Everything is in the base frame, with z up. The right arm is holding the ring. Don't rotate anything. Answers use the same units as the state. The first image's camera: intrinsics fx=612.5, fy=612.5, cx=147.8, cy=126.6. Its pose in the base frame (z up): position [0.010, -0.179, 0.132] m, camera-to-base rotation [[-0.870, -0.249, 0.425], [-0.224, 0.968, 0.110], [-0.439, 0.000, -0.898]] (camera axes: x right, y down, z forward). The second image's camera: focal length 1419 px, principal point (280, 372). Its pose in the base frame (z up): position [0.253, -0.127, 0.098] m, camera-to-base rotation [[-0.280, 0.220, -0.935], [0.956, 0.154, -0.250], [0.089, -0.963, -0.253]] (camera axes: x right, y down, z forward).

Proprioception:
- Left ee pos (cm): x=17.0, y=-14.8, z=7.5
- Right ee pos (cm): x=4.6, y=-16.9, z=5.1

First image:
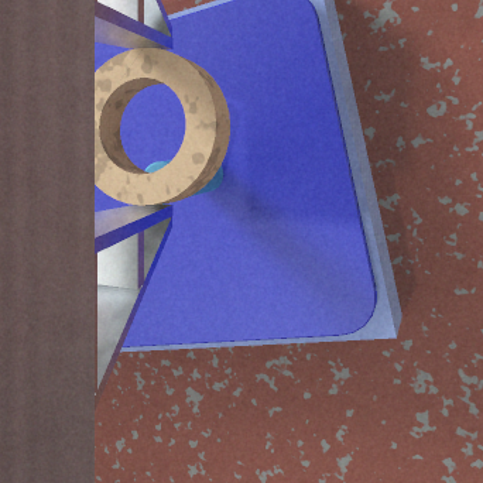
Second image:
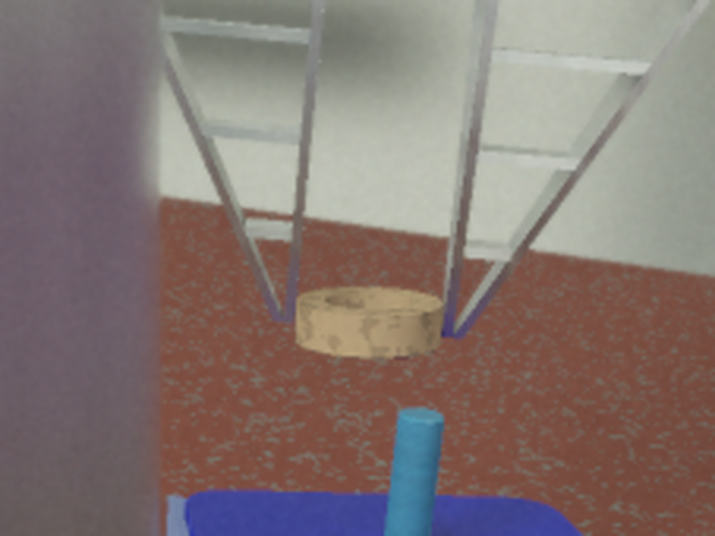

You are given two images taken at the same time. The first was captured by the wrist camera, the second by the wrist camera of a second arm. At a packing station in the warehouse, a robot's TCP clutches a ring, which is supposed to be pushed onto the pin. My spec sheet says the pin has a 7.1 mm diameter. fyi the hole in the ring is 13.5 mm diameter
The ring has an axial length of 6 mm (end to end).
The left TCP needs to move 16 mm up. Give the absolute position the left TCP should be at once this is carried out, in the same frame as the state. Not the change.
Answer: x=17.0, y=-14.8, z=9.1
